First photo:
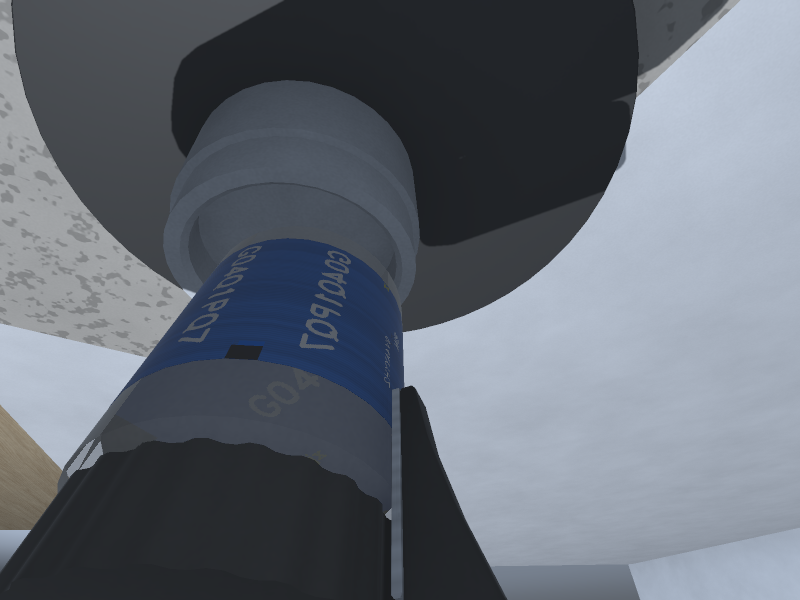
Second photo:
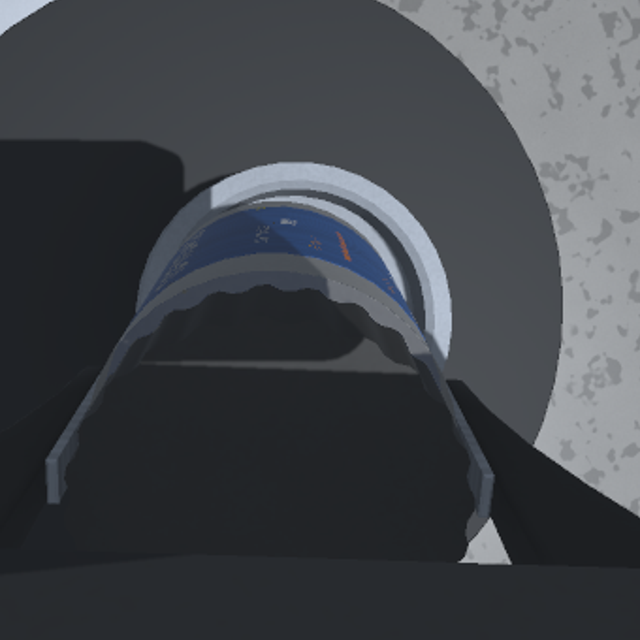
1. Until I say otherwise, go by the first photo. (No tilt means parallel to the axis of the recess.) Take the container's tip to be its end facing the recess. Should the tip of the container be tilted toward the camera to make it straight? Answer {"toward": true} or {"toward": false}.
{"toward": true}
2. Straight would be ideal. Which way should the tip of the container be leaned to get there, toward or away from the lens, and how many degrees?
Toward the lens, 17°
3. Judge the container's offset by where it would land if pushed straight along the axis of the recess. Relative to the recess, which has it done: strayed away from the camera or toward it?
toward
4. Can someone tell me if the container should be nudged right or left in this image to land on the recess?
It should be nudged left.
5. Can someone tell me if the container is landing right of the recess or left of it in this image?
It's landing right of it.
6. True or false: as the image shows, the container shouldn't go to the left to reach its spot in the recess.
False
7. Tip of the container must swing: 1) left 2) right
1
